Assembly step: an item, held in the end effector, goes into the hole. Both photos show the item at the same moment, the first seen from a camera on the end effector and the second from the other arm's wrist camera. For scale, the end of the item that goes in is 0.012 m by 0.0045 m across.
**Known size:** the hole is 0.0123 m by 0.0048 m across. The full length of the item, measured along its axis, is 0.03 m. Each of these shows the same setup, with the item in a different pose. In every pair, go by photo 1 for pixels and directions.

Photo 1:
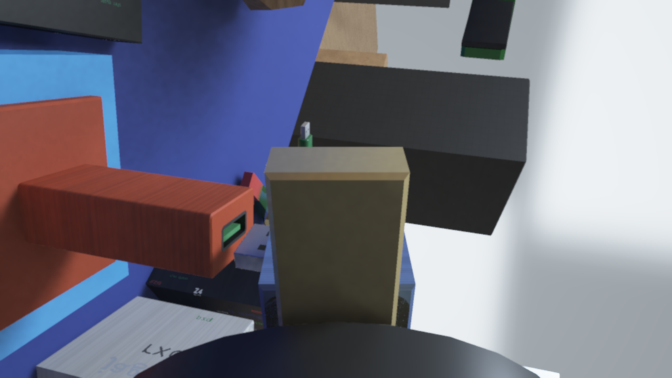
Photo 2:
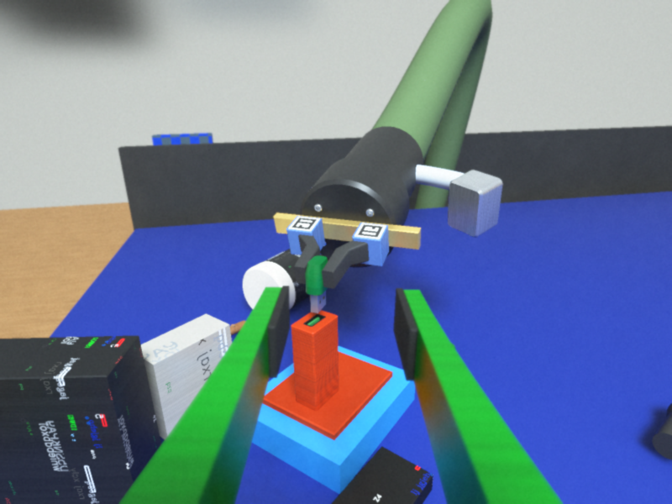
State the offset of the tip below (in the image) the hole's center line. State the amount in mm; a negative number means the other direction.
+3
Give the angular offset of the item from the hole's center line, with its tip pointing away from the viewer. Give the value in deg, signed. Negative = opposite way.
0
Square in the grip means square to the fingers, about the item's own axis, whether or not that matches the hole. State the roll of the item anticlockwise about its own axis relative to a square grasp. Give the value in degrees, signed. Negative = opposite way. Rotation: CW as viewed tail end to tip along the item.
0
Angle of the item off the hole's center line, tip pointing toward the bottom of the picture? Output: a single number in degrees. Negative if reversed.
+1
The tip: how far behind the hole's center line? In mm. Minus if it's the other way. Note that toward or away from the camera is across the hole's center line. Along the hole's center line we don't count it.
-4

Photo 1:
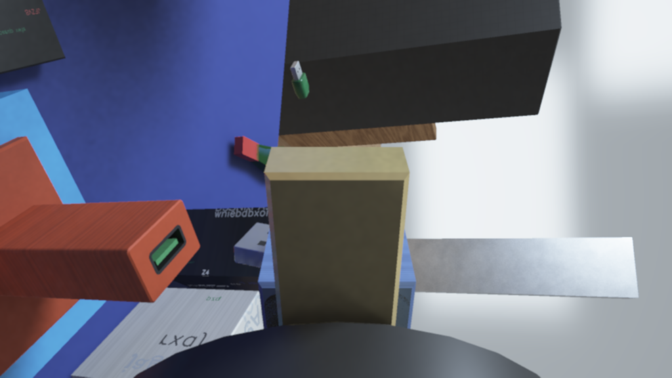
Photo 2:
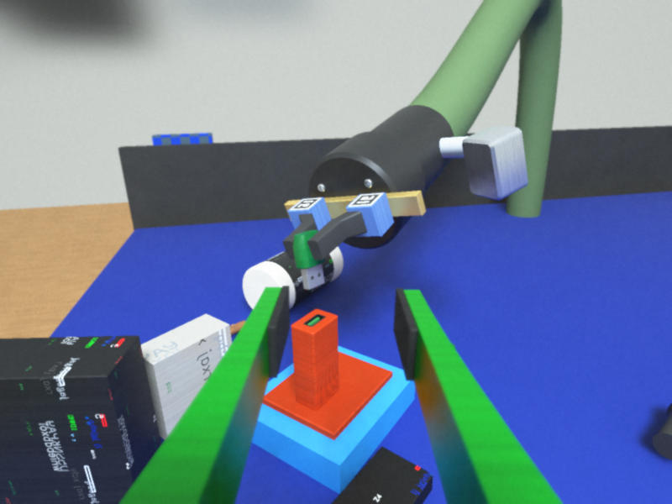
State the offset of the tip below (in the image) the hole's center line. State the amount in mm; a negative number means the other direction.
-2
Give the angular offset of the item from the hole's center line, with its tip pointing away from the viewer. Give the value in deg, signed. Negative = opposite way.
-4
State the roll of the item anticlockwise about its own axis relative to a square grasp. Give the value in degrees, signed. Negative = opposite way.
-6
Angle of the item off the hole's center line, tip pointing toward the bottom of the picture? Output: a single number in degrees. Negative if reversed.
-10

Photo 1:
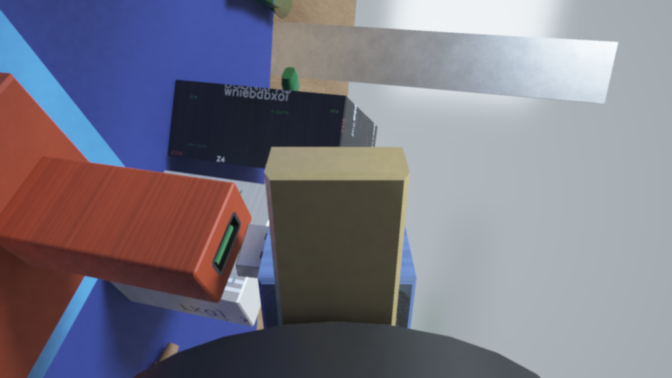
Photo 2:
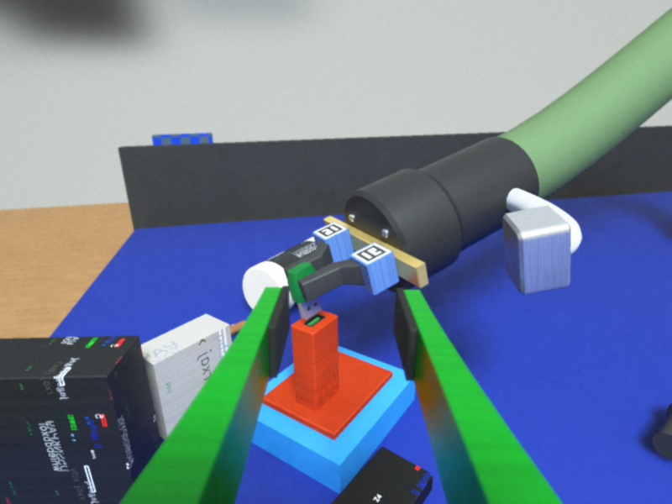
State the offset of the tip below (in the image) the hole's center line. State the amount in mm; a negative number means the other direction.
+1
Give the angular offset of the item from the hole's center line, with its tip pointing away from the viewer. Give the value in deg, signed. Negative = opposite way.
-10
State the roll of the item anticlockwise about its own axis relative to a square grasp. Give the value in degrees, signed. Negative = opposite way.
+14
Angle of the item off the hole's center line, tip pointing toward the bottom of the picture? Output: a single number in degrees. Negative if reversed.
+4
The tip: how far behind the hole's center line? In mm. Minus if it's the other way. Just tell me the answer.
+2

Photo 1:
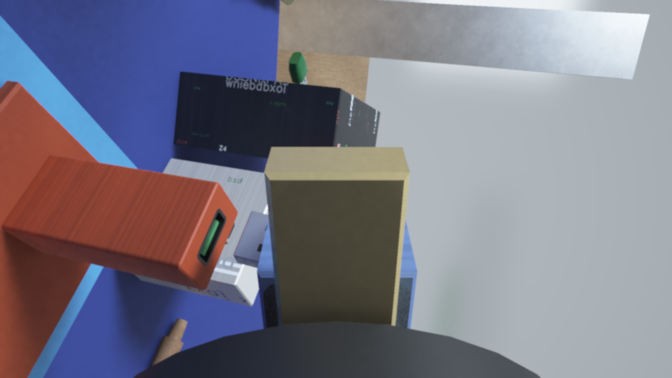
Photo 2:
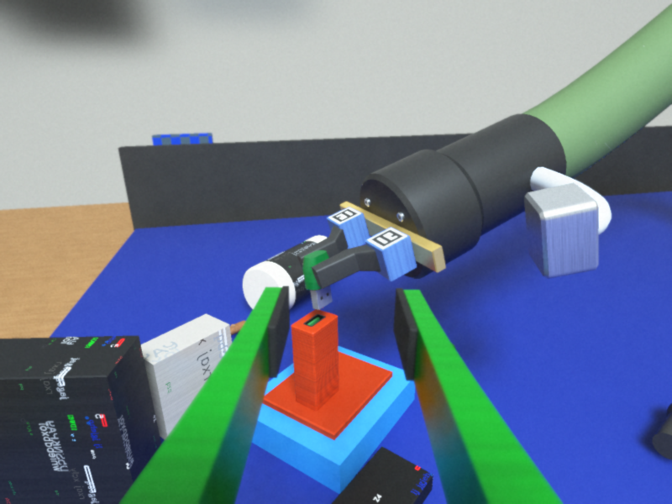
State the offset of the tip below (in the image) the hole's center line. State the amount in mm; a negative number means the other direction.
-2
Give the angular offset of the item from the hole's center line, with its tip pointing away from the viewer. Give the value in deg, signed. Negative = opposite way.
-7
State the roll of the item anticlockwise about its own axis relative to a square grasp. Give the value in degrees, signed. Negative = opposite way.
+27
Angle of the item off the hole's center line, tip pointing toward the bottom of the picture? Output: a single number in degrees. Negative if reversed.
-3
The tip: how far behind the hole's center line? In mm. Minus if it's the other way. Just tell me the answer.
-6

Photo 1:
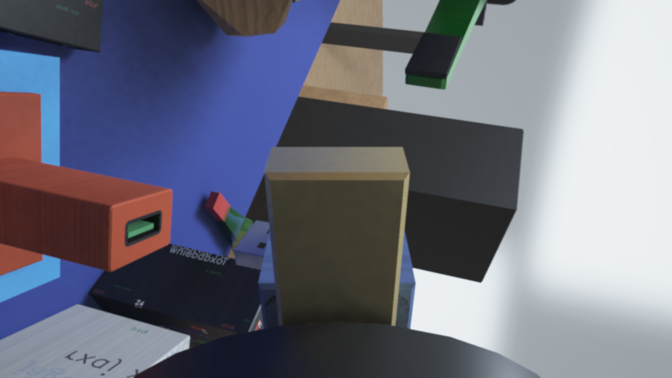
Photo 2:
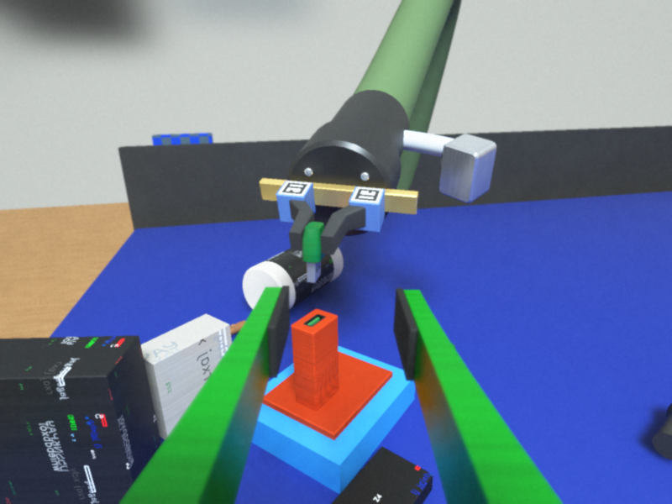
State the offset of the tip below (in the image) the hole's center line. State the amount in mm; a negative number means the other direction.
-2
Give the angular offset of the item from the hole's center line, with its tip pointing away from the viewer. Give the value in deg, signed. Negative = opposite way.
+2
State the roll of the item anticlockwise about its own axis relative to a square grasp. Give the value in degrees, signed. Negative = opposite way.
+3
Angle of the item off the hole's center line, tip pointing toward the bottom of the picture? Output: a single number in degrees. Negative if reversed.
+1
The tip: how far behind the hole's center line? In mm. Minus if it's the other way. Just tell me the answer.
+1
